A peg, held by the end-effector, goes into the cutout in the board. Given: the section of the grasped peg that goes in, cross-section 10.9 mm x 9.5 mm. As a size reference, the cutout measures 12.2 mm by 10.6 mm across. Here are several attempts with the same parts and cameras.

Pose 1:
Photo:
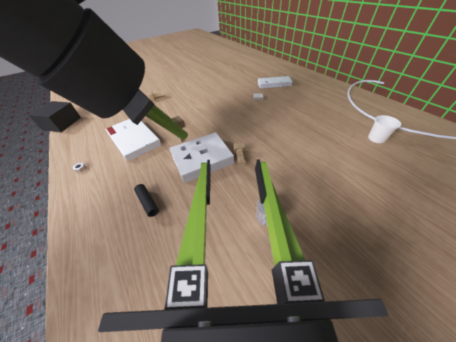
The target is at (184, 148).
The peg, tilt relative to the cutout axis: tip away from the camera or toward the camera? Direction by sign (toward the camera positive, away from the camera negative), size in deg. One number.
-1
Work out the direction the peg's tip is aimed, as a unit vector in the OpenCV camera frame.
[0.04, 0.66, 0.75]

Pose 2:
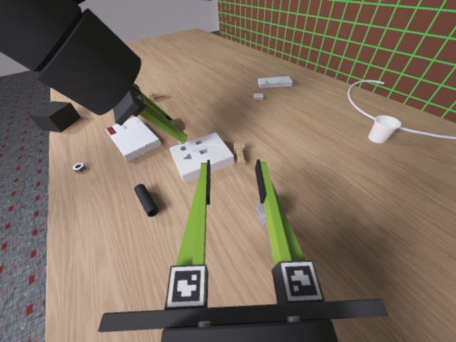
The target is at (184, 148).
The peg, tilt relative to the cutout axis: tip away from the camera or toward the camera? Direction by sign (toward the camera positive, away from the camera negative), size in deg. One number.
0
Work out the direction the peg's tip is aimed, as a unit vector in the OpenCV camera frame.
[0.05, 0.67, 0.74]

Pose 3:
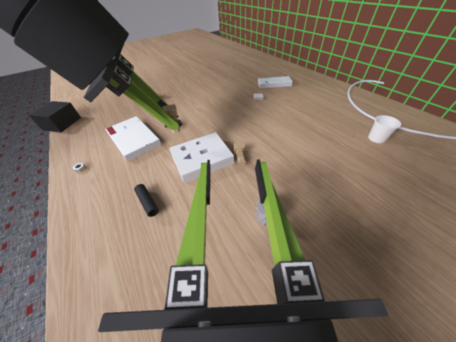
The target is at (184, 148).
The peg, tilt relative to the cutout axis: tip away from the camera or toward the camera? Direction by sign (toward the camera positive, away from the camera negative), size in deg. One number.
3
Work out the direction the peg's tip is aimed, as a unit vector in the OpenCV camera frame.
[0.07, 0.71, 0.70]

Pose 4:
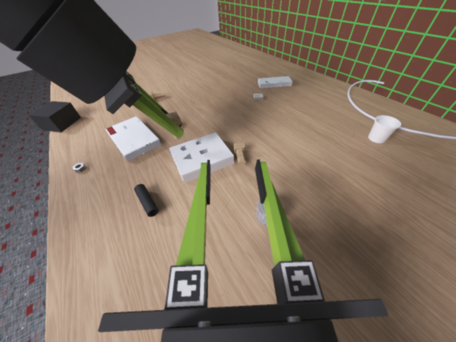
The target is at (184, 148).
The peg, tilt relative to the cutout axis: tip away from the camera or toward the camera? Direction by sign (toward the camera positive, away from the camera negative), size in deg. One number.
-4
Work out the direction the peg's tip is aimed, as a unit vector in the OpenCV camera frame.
[0.02, 0.62, 0.78]

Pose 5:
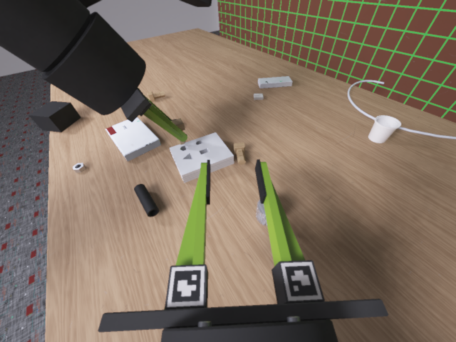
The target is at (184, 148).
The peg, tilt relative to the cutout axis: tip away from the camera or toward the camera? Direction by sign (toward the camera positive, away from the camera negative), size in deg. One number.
2
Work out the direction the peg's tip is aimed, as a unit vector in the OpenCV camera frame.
[0.04, 0.70, 0.71]

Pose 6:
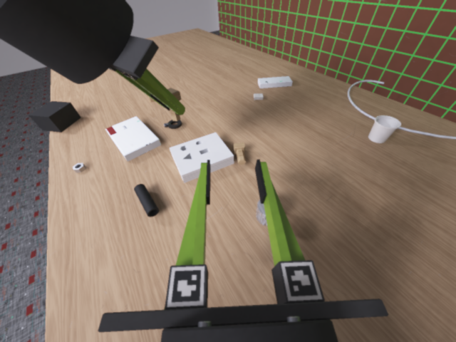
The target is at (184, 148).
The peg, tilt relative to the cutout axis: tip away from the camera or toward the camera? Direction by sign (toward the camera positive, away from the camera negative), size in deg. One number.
1
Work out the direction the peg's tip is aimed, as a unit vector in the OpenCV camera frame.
[0.03, 0.70, 0.72]

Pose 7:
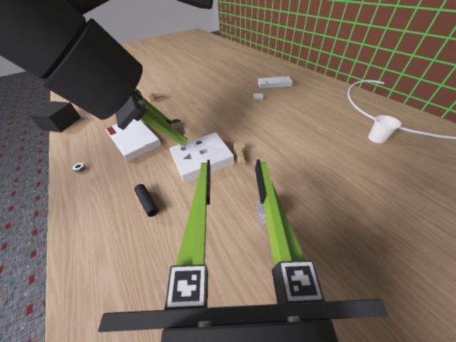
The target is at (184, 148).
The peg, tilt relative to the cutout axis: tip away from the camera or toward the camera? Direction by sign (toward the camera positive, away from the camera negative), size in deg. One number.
-1
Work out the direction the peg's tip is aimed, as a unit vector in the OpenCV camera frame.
[0.04, 0.66, 0.75]

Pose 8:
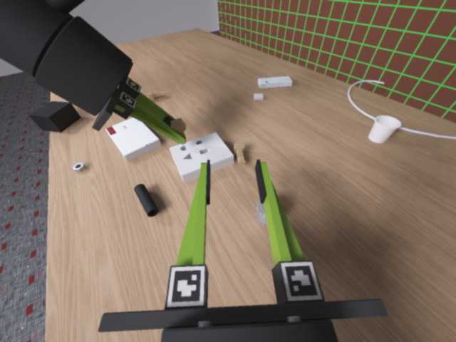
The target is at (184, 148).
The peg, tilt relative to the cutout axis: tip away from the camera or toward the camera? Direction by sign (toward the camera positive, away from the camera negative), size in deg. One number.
0
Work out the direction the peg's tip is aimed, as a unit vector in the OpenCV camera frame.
[0.05, 0.67, 0.74]
